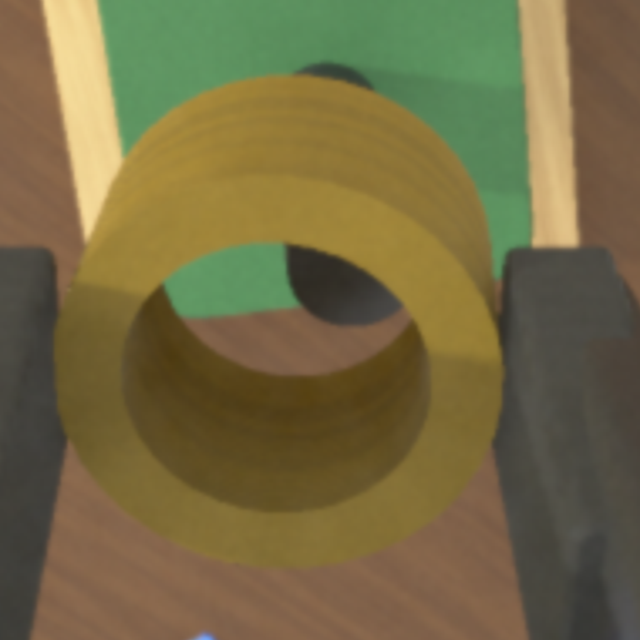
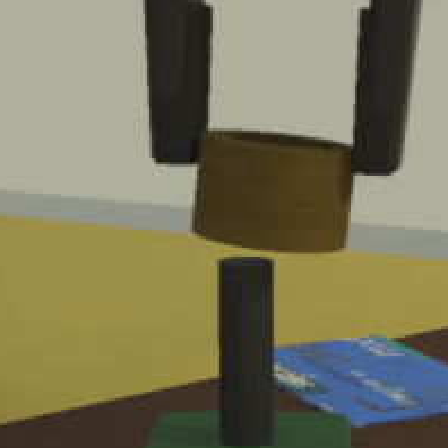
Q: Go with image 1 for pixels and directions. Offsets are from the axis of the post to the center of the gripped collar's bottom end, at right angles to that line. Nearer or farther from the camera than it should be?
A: nearer
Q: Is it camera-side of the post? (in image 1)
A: Yes.
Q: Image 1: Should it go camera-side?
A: No.
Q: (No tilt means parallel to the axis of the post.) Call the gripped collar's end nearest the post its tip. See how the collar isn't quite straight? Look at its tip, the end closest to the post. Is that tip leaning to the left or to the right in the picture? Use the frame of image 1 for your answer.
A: Right
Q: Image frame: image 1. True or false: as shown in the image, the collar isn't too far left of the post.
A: False
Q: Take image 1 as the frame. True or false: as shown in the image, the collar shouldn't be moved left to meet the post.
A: True
